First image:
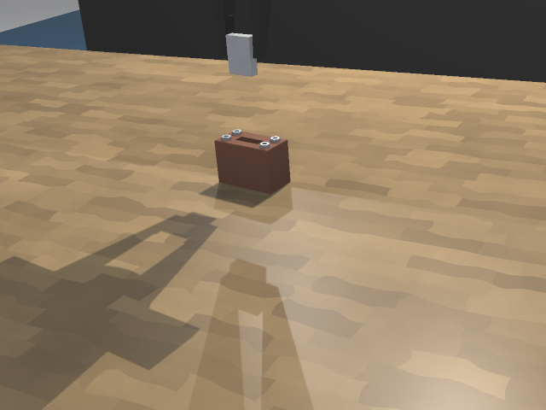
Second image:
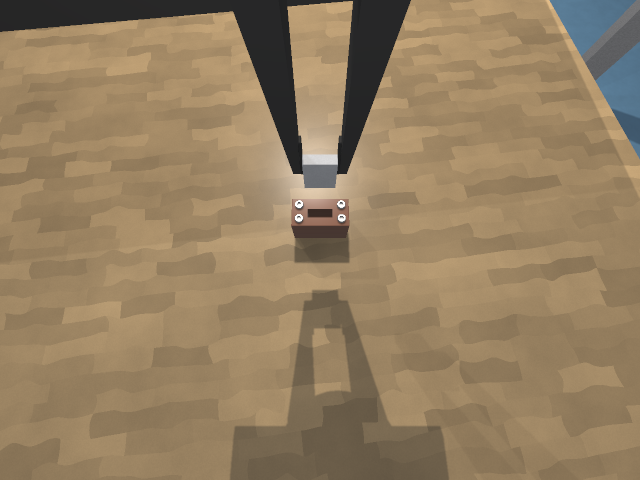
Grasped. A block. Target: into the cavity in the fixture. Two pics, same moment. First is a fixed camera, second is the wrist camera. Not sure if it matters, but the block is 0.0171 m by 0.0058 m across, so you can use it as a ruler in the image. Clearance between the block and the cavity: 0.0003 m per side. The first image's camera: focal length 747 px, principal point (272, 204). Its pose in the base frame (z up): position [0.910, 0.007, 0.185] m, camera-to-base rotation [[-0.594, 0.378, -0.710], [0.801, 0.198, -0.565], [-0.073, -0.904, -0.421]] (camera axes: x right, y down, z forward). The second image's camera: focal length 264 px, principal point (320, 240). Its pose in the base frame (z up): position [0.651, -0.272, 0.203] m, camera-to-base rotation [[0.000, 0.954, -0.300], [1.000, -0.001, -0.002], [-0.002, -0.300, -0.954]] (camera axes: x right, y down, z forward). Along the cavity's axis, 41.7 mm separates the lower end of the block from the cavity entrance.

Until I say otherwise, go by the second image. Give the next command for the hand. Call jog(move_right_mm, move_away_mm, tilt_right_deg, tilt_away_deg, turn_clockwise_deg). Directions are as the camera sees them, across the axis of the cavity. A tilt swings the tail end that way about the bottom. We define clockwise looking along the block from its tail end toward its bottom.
jog(0.0, 0.0, 0, 0, 0)
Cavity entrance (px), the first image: (249, 140)
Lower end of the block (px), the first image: (243, 74)
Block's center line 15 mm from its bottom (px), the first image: (241, 49)
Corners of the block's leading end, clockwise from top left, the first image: (229, 73), (235, 71), (257, 74), (251, 76)
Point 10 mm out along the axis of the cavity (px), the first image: (248, 124)
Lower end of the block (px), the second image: (319, 183)
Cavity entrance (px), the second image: (320, 213)
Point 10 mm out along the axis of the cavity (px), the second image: (320, 207)
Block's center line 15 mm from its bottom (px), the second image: (319, 168)
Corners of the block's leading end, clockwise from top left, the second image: (304, 179), (335, 179), (335, 188), (304, 188)
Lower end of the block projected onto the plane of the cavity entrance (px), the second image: (320, 213)
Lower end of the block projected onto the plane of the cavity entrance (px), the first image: (249, 140)
